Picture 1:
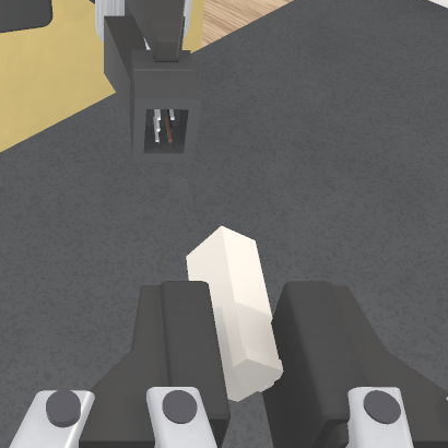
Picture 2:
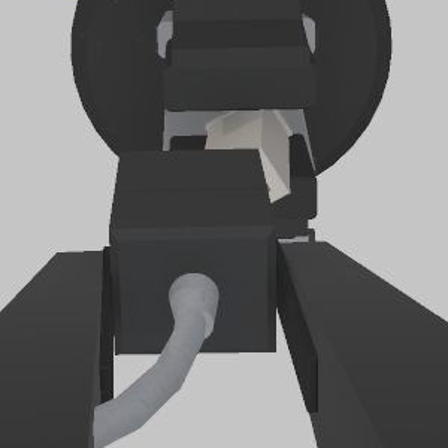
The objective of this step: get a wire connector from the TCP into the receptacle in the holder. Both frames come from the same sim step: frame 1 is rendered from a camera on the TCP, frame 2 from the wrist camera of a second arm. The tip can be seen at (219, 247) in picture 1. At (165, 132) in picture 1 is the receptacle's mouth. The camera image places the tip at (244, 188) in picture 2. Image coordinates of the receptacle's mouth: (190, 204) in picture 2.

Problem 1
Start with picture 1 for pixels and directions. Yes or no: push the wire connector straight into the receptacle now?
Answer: No. Tilt the wire connector's back end 5.1° nearer to the camera, pivoting on its tip. Turn it 30.8° anticlockwise, as seen from its back end. Shift the wire connector 7.1 mm to the left and 10.3 mm nearer to the camera. Then push it straight in.
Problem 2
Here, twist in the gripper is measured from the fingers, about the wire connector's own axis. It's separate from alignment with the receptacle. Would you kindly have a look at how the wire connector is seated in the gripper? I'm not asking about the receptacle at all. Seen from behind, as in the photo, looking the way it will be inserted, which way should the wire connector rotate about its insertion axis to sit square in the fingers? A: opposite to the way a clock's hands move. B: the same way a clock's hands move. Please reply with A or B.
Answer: A
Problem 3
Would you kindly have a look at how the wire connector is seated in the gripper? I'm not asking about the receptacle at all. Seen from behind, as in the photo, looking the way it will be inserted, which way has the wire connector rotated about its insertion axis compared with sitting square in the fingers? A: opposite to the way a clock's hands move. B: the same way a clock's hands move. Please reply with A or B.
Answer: B
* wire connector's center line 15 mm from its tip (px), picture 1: (230, 311)
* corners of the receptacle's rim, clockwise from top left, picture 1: (146, 109), (188, 109), (183, 153), (143, 153)
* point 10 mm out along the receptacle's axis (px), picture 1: (169, 158)
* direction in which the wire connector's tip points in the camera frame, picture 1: [0.00, -0.74, 0.67]
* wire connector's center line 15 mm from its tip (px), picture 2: (246, 153)
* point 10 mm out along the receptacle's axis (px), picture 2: (189, 175)
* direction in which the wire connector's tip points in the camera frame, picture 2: [-0.11, 0.28, -0.95]
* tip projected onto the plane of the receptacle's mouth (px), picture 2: (258, 271)
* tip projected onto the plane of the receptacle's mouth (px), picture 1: (202, 162)
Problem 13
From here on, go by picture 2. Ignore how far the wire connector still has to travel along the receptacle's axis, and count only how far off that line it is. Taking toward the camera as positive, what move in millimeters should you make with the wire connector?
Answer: 10.0 mm
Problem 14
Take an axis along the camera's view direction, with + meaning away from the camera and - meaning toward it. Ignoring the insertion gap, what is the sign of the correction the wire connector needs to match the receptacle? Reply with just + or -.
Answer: -
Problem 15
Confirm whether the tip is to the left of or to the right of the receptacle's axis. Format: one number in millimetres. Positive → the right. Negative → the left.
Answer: +7.5
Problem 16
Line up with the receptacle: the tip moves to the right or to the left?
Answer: left
